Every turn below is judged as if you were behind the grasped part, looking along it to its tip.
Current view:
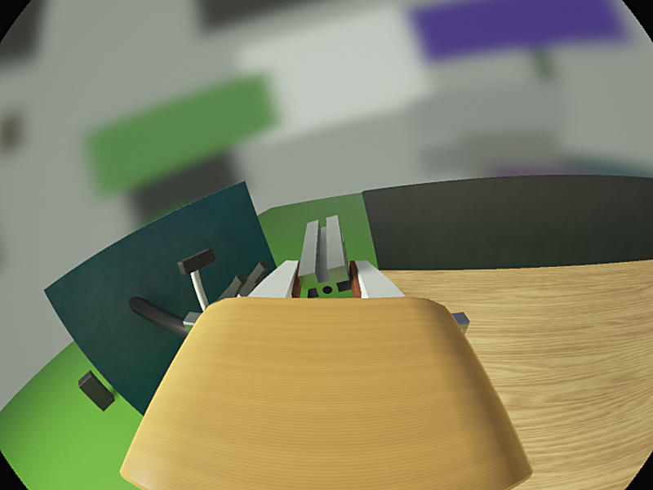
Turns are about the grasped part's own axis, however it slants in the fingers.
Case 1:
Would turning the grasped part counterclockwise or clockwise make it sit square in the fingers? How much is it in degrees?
clockwise, 15.4°
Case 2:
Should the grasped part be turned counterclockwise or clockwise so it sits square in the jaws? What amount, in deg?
clockwise, 15.4°
